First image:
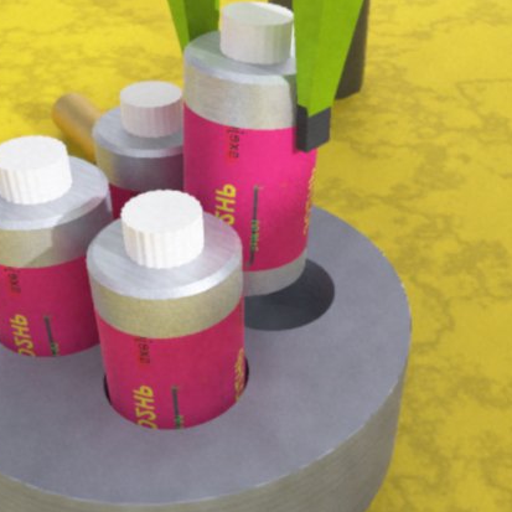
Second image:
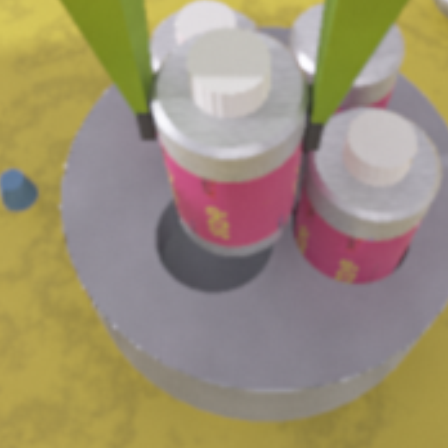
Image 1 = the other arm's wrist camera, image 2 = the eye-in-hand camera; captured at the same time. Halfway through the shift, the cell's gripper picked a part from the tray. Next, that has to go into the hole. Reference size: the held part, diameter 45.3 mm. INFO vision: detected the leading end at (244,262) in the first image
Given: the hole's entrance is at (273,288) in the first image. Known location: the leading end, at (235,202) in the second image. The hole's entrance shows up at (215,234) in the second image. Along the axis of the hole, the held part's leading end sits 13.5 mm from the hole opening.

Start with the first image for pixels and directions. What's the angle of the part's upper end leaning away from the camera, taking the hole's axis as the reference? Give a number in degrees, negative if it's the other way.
+2
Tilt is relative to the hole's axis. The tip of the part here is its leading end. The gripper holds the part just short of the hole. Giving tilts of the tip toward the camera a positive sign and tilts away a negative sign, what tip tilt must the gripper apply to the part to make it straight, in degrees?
-2°
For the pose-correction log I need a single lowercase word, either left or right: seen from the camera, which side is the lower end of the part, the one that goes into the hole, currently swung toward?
left
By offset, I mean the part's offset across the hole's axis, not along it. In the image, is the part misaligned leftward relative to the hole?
Yes
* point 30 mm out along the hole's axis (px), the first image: (273,225)
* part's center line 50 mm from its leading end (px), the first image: (251,143)
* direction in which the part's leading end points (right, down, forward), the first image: [-0.11, 0.82, 0.56]
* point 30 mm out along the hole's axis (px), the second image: (213,199)
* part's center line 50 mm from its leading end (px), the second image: (232,140)
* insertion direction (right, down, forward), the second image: [-0.02, 0.61, 0.79]
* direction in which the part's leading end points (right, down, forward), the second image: [0.00, 0.55, 0.83]
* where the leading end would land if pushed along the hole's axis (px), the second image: (235,217)
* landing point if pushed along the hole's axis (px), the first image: (245,290)
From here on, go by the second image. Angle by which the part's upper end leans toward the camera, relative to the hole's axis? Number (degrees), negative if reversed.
+4
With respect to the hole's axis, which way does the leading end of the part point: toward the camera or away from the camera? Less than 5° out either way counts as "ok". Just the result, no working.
ok
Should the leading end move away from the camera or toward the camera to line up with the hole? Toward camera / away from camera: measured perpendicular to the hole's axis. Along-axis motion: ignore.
toward
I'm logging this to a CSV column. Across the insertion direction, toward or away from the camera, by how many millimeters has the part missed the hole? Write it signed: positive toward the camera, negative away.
-7
